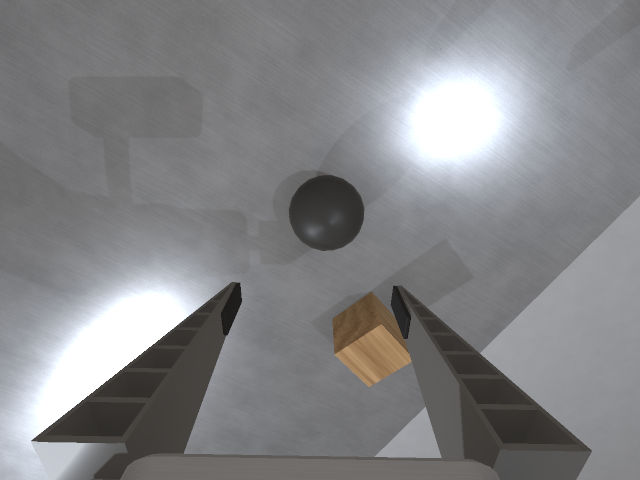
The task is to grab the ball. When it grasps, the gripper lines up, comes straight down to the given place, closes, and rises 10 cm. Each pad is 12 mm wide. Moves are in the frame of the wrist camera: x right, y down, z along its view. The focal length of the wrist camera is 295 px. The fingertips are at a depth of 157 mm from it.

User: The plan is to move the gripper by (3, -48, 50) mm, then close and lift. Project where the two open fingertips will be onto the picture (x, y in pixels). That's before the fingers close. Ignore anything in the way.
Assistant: (264, 211) and (378, 214)

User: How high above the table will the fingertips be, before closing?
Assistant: 31 mm

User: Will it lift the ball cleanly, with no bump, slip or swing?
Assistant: Yes.
